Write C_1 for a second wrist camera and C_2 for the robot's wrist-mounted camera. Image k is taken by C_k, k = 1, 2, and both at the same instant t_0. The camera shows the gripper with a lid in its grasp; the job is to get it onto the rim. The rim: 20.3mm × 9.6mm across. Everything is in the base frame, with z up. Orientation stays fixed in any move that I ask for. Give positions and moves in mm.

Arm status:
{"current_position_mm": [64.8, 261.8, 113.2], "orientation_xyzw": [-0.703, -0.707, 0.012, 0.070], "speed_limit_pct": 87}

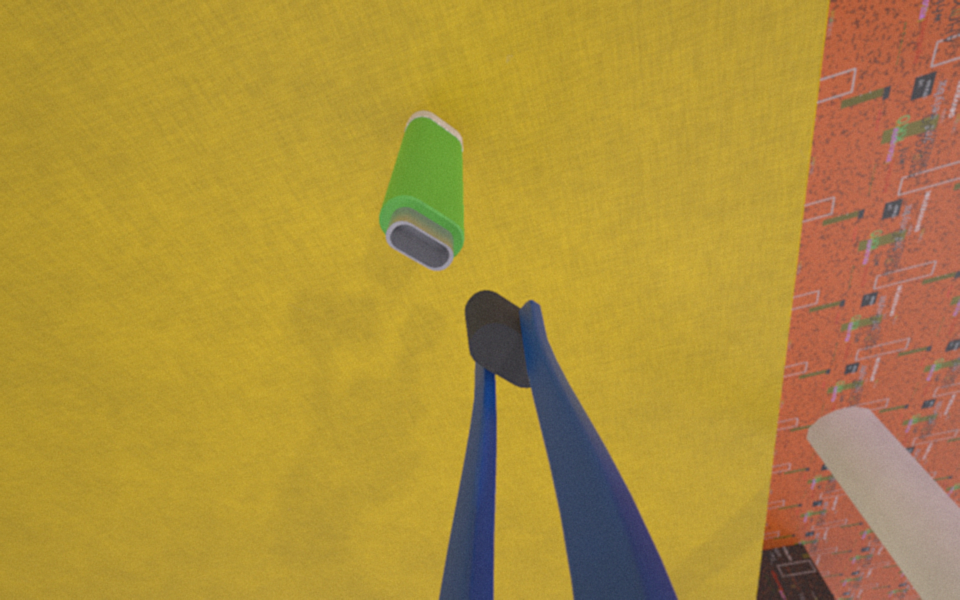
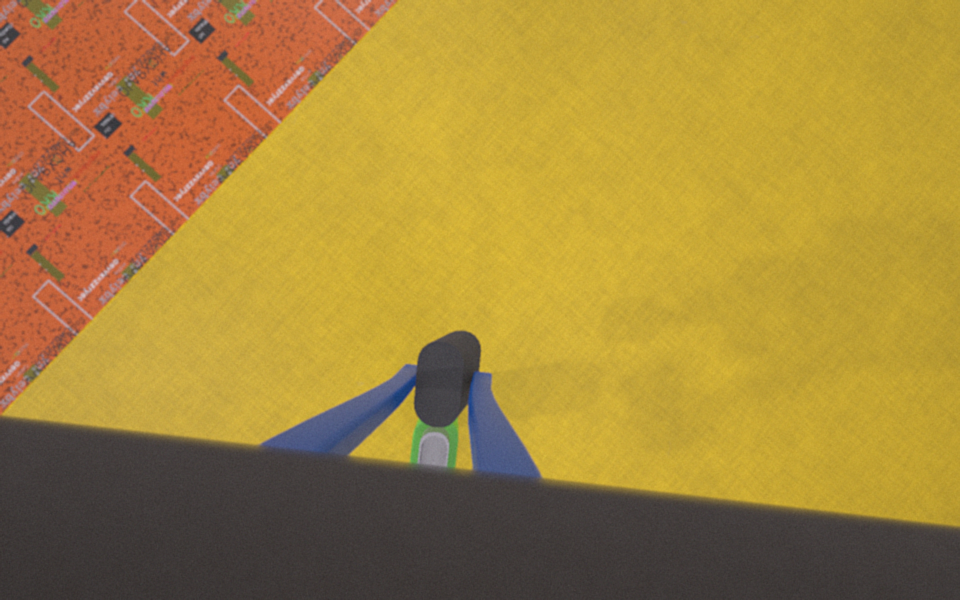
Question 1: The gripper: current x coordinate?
64.8
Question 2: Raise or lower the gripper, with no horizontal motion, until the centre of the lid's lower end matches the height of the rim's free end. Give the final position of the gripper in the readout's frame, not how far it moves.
[64.8, 261.8, 109.4]
